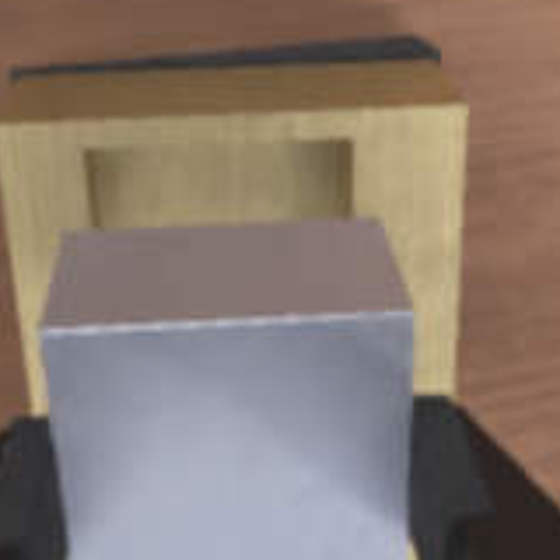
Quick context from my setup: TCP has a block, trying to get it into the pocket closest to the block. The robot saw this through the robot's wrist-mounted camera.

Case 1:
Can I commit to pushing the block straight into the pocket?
Yes. It's lined up and straight, so guide it straight in.
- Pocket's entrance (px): [225, 267]
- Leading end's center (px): [230, 361]
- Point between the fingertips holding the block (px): [235, 462]
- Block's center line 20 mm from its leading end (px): [233, 428]
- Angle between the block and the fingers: 0.2 degrees
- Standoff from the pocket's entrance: 36.4 mm
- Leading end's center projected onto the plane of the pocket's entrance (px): [225, 267]
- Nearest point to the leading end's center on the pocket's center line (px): [230, 360]
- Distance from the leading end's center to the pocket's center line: 0.1 mm
